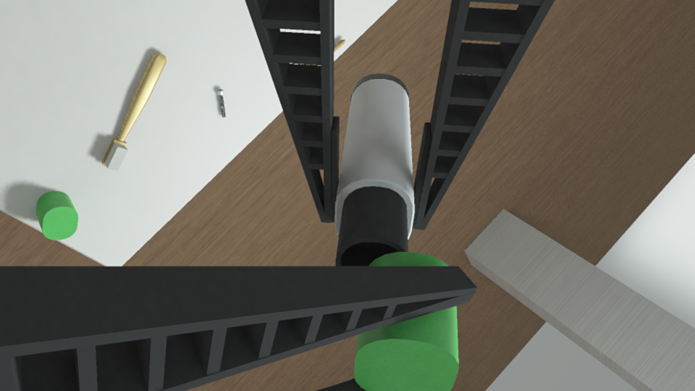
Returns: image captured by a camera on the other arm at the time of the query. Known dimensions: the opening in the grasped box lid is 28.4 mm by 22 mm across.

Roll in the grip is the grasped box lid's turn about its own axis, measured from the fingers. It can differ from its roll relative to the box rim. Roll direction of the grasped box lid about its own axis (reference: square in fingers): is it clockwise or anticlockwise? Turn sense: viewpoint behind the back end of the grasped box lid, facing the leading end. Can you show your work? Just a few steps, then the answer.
Across its leading end, its midline runs from (365, 281) to (452, 292)
Square in the fingers, that would run from (366, 276) to (450, 297)
So it's rolled about 12° anticlockwise
So: Anticlockwise
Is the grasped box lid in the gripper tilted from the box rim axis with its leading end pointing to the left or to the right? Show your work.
Leading end at (408, 287)
20 mm back along its center line: (405, 349)
If it were straight, that would be at (410, 345)
The difference has a component of 4.5 px to the left
At about 3.86 px/mm, that's 4.5 / 3.86 = 1.2 mm
Its back end leans asin(1.2 / 20) = 3° that way, so its leading end points to the right
So: Right
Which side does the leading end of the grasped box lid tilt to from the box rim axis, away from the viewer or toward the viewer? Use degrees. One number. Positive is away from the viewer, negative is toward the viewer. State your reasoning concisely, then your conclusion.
If it were straight, the grasped box lid would be seen about 48° from end-on
It's seen about 53° from end-on
Its back end leans 53 - 48 = 5° away from the viewer, so its leading end points toward the viewer
So: -5
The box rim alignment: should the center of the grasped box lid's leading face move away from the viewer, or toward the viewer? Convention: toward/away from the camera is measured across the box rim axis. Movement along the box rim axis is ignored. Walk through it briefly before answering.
Leading end at (408, 287), box rim at (371, 272)
Gap along the axis ≈ 2.5 mm
Pushed straight on, it lands at (408, 280)
Its miss has a component of 7.5 px away from the viewer
Scale that way ≈ 2.36 px/mm
Offset = 7.5 / 2.36 = 3.2 mm
So: Toward
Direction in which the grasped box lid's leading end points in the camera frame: [0.13, -0.68, 0.72]
